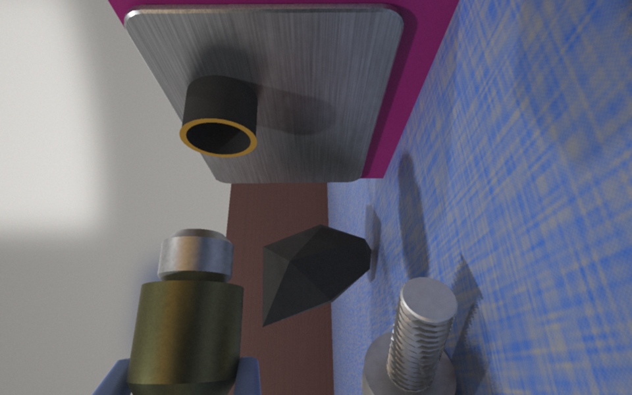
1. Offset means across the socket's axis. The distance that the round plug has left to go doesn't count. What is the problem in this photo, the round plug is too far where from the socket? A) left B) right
A
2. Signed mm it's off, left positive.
3 mm
